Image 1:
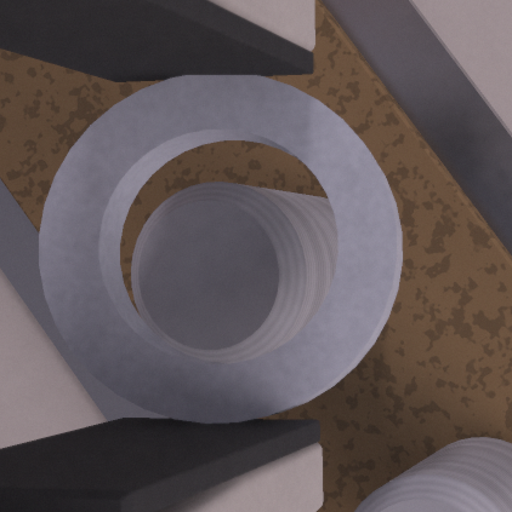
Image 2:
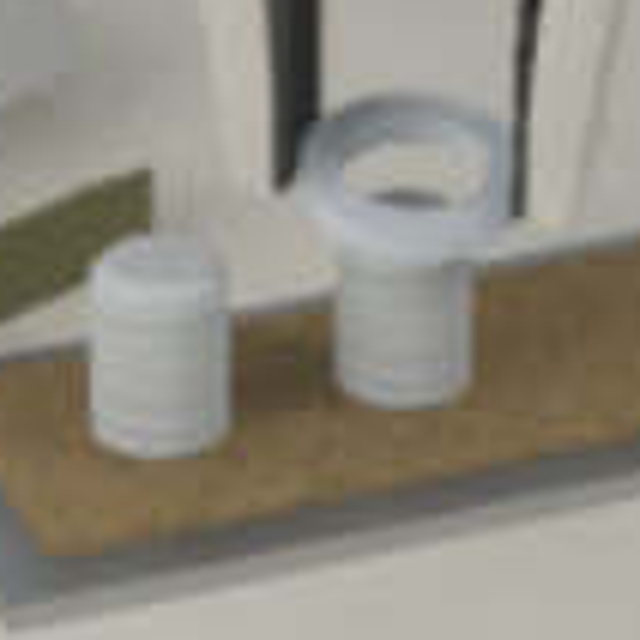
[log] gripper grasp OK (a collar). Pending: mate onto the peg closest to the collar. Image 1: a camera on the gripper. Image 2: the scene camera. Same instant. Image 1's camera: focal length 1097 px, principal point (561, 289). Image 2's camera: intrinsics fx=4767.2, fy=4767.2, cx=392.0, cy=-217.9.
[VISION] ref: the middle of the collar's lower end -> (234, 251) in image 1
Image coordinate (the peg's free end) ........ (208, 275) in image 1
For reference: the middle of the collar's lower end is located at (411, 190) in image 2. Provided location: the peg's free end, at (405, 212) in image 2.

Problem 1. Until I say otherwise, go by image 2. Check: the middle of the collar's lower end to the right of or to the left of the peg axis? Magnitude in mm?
1 mm right
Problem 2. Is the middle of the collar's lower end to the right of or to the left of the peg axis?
Right
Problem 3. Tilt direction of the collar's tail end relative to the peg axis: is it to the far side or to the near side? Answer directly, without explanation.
Near side
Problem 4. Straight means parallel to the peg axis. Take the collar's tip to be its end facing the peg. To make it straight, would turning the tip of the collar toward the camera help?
Yes
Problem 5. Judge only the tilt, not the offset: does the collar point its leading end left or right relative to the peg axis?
Left
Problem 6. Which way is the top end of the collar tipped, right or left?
It's tipped right.
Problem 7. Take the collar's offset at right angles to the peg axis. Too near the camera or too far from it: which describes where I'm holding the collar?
Too near the camera.
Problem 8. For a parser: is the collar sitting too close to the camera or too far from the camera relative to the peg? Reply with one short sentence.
It is too close to the camera.
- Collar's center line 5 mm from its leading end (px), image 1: (219, 245)
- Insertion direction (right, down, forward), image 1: [0.16, -0.02, 0.99]
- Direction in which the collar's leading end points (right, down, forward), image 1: [-0.04, 0.06, 1.00]
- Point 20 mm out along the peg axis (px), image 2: (406, 82)
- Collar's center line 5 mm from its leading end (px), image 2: (413, 162)
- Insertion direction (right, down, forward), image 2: [-0.01, 0.93, 0.38]
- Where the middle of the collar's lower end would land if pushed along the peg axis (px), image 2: (411, 233)
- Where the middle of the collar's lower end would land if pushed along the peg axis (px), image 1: (264, 251)
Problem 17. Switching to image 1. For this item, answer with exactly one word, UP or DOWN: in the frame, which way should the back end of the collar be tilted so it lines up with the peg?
DOWN
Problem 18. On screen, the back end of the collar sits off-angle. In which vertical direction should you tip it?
Down
